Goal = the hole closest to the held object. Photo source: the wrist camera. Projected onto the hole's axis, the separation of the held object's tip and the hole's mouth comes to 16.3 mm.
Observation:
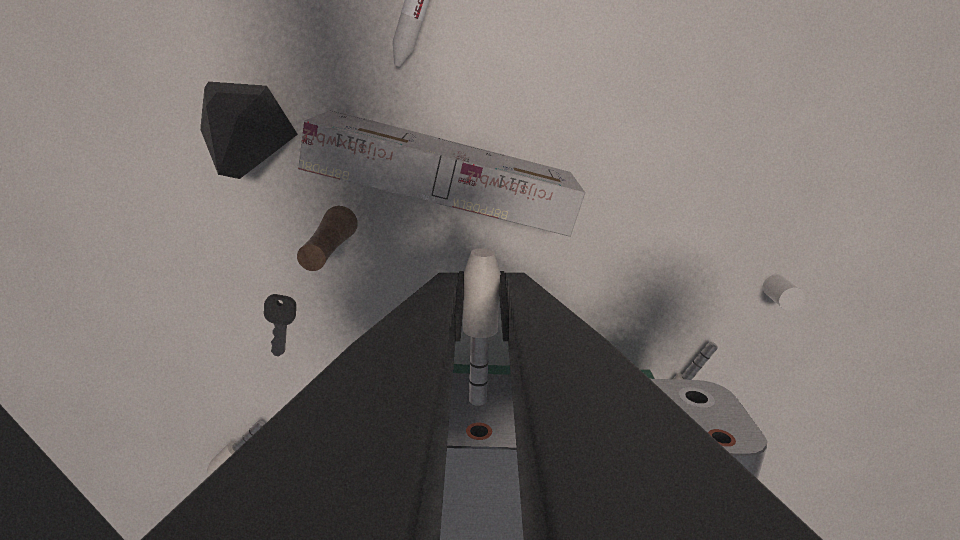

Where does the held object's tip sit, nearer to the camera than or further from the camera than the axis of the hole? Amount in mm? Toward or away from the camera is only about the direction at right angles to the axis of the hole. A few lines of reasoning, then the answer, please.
Leading end at (477, 402), hole at (479, 431)
Gap along the axis ≈ 16.3 mm
Pushed straight in, it lands at (476, 438)
Its miss has a component of 7.6 px nearer to the camera
Scale that way ≈ 1.76 px/mm
Offset = 7.6 / 1.76 = 4.3 mm
=> 4.3 mm nearer
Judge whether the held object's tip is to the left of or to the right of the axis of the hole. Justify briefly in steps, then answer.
Leading end at (477, 402), hole at (479, 431)
Gap along the axis ≈ 16.3 mm
Pushed straight in, it lands at (476, 438)
Its miss has a component of 2.4 px to the left
Scale that way ≈ 2.65 px/mm
Offset = 2.4 / 2.65 = 0.9 mm
=> Left
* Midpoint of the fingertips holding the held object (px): (481, 282)
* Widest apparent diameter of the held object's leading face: 12 px
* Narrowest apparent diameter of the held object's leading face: 7 px
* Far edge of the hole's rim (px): (479, 425)
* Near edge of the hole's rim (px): (478, 437)
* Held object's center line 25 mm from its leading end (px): (479, 342)
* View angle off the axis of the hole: 51°
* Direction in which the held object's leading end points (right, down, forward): [-0.03, 0.92, 0.38]
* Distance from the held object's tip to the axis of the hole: 4.4 mm
